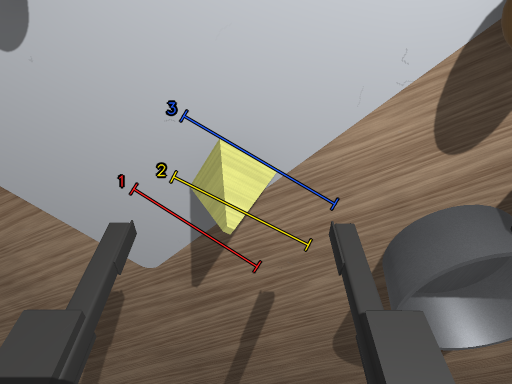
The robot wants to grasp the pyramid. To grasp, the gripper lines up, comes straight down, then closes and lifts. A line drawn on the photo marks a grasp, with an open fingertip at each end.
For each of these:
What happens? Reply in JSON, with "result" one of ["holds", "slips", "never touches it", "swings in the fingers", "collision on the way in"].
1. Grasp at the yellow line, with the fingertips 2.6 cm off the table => {"result": "holds"}
